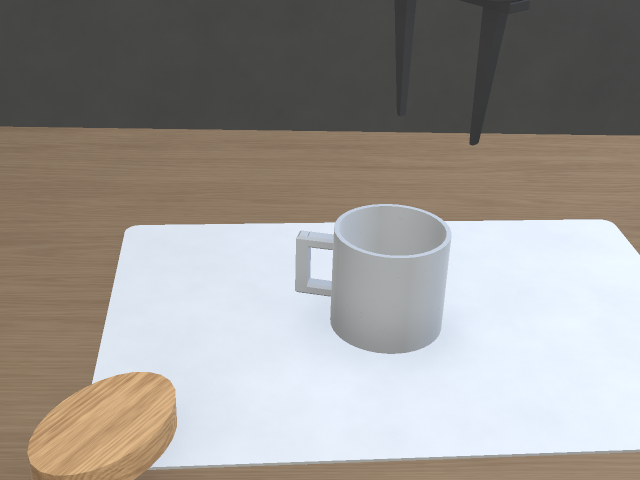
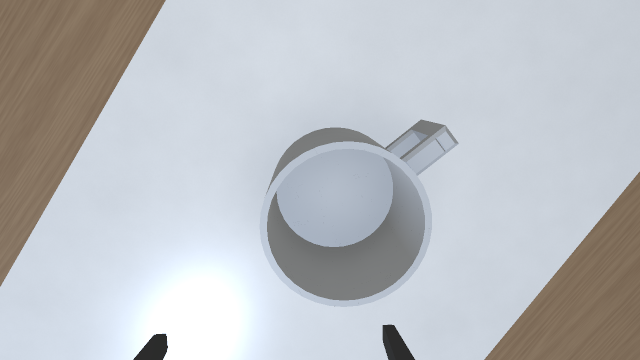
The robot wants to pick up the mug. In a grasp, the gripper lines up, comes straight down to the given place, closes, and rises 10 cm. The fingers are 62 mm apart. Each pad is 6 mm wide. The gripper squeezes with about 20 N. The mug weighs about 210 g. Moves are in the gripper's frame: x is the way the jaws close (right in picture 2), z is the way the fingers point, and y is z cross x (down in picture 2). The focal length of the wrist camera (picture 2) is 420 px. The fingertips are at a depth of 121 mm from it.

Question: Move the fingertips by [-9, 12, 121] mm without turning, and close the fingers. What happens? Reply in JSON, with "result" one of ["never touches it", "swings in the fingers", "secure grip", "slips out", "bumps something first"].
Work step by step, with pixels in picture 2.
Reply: Open fingertips: [219, 237] and [327, 233]
Their height above the table: 43 mm
Way in: clear.
The fingers overlap it by 36 mm from their tips.
Width at the pads: 6 mm
Once gripped, the pads press on it head-on.
Weight: about 210 g
Center of mass: [346, 197], 46 mm horizontally from the middle of where it's gripped
The pads can hold that.
Answer: {"result": "secure grip"}

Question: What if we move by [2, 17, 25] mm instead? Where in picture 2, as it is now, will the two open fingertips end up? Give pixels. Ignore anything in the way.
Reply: [200, 341] and [375, 334]

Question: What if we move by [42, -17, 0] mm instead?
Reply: [311, 279] and [527, 271]

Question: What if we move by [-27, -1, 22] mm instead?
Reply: [105, 304] and [291, 298]

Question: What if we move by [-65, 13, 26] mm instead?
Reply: [4, 340] and [185, 332]

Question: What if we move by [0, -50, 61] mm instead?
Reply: [203, 142] and [356, 138]

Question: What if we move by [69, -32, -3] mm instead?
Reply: [413, 228] and [638, 221]
